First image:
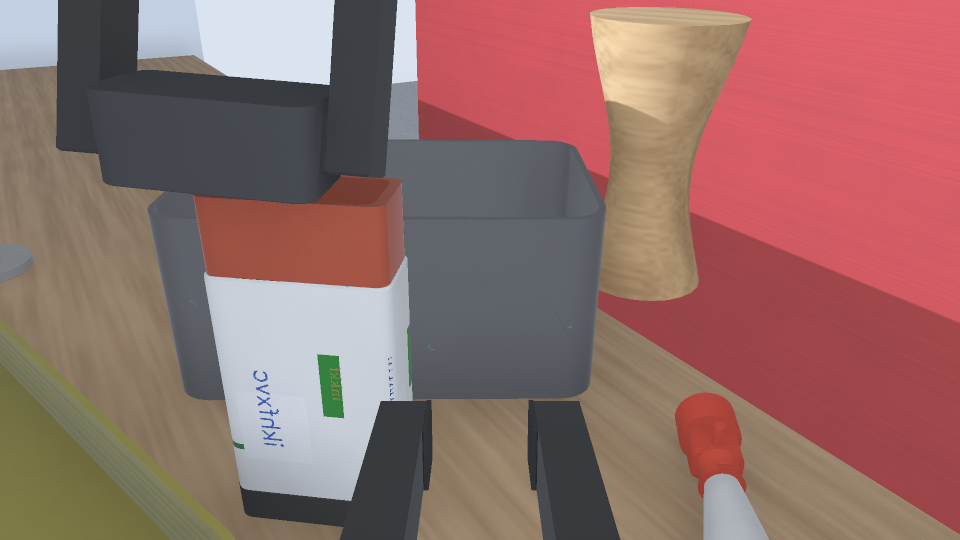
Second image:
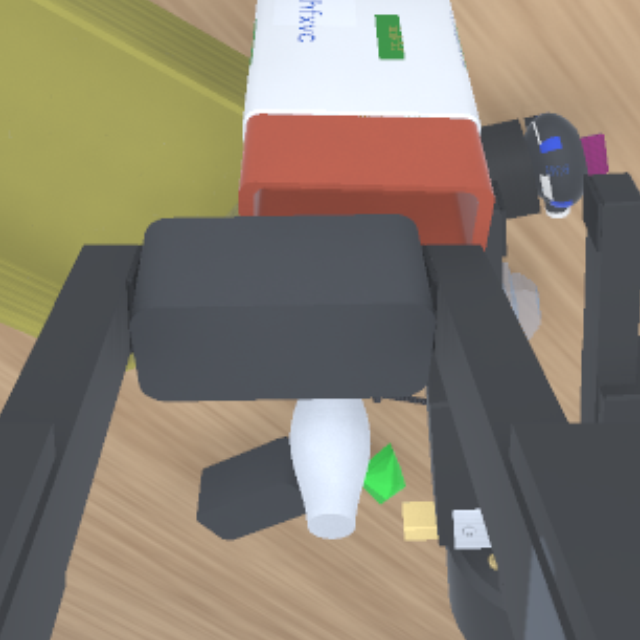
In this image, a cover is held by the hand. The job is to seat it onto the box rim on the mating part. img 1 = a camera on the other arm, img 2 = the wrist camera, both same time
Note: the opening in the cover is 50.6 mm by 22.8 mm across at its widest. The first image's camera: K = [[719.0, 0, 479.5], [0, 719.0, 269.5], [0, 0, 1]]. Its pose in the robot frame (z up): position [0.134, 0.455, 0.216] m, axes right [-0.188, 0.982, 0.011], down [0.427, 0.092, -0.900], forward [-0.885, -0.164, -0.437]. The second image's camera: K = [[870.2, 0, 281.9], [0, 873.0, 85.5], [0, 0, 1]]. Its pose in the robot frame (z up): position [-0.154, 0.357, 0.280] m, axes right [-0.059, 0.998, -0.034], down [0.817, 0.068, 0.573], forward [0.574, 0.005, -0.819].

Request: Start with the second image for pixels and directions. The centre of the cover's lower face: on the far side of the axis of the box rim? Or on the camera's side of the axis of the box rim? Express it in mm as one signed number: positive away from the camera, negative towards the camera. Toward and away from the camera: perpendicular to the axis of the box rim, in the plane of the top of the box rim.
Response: 6
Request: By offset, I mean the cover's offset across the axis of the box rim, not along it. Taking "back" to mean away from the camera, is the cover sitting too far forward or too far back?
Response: too far back
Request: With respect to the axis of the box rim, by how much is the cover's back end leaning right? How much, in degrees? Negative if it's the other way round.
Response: 2.7
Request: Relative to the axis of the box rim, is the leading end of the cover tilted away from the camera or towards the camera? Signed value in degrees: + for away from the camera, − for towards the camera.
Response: 0.6
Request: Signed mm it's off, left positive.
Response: 17 mm
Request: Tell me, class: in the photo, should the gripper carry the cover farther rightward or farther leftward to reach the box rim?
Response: It should carry it farther rightward.
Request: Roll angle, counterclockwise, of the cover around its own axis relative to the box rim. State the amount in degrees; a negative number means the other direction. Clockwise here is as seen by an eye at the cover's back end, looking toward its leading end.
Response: 0.8
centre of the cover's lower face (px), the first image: (226, 178)
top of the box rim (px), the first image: (300, 187)
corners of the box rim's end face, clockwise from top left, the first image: (187, 196), (227, 169), (404, 178), (383, 208)
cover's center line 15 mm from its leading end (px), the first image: (220, 119)
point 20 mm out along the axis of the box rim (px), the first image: (292, 110)
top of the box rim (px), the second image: (363, 226)
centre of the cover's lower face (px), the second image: (281, 262)
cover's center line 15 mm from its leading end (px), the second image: (282, 321)
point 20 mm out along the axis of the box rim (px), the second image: (368, 304)
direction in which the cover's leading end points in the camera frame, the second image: [-0.01, -0.56, 0.83]
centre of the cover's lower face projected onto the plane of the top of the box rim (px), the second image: (282, 249)
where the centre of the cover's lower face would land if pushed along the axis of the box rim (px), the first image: (228, 192)
